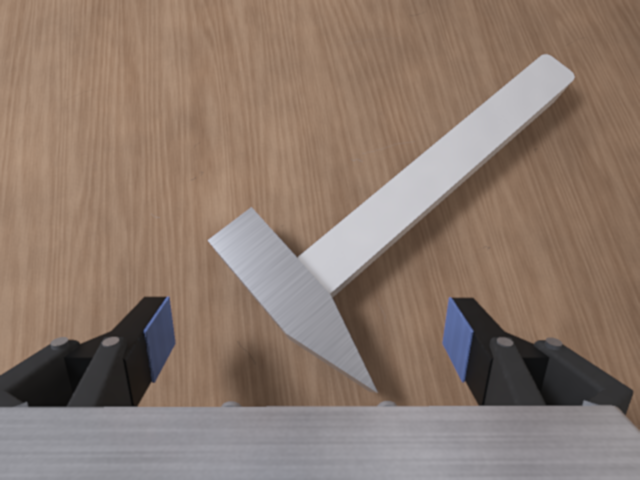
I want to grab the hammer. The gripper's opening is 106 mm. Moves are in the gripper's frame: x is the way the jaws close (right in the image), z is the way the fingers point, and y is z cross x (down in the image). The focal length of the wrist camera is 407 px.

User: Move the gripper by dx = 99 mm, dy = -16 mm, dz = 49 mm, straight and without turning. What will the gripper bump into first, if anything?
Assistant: The hammer

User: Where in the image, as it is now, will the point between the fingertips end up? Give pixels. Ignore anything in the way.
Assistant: [511, 239]

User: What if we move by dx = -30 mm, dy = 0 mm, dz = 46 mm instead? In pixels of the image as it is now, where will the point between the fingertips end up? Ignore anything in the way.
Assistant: [250, 270]

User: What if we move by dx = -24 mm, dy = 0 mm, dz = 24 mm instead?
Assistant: [257, 291]

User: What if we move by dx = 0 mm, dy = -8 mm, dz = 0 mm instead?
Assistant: [310, 301]

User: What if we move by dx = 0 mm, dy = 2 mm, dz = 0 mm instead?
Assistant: [310, 324]

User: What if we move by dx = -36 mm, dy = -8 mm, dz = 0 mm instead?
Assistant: [214, 301]

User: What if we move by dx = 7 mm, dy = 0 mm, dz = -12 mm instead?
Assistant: [328, 338]
